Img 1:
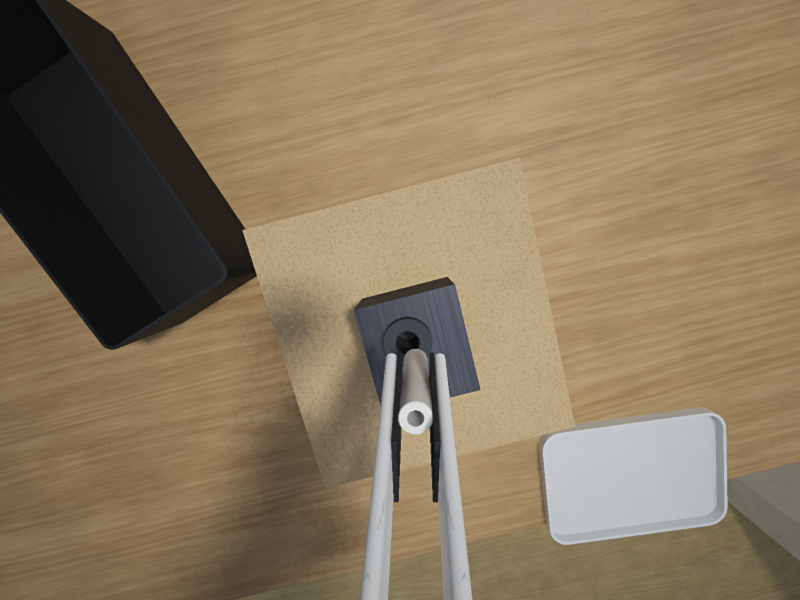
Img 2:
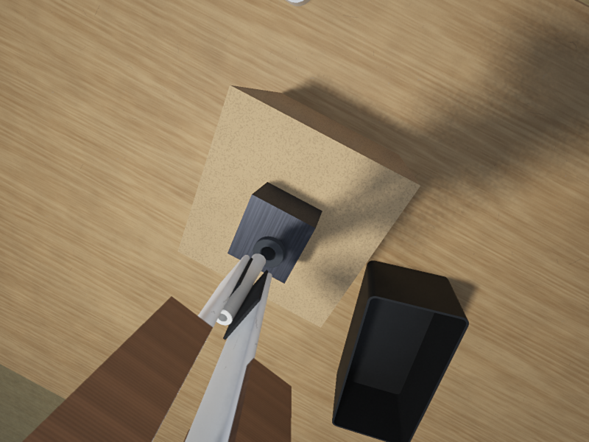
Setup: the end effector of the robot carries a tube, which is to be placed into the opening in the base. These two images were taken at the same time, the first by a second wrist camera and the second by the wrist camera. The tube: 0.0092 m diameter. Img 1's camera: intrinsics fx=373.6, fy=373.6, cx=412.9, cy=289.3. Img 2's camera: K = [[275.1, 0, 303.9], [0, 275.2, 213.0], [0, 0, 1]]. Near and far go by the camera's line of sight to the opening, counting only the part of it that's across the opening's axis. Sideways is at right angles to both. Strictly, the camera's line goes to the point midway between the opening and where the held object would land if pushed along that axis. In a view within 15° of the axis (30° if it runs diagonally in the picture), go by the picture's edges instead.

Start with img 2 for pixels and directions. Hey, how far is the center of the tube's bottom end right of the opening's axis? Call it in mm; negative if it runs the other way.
-2.7
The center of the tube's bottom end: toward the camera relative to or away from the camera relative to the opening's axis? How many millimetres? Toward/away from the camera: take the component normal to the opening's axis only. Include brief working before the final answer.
Img 2: tip at [258, 260], opening at [267, 254]
Img 1: tip at [415, 360], opening at [407, 343]
Let g be the gap along the axis, d the offset away from img 2's camera, and s the offset to the right in img 2
s ≈ -2.7 mm
In img 2 it looks 6.0 mm out along the axis: 0.58 g + 0.82 d + 0.01 s = 6.0
In img 1 it looks 6.5 mm out along the axis: 0.28 g - 0.95 d + 0.14 s = 6.5
Solving: g = 14.6 mm, d = -2.9 mm
Answer: toward, 2.9 mm
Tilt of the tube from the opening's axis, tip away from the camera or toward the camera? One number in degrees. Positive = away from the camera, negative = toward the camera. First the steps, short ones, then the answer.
Tip at [258, 260]
30 mm back along its center line: [238, 291]
If it were straight, that would be at [238, 290]
The difference has a component of 0.6 px away from the camera
At about 1.5 px/mm, that's 0.6 / 1.5 = 0.4 mm
Its rear end leans asin(0.4 / 30) = 1° that way, so its tip points toward the camera
Answer: -1
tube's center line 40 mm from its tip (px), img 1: [415, 405]
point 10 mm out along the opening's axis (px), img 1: [407, 350]
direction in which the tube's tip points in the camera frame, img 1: [0.01, -0.13, 0.99]
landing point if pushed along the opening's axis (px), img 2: [266, 248]
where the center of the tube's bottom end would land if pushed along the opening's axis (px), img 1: [414, 349]
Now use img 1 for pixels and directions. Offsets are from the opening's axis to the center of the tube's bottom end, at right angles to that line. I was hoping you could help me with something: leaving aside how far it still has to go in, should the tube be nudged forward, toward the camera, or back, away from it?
forward
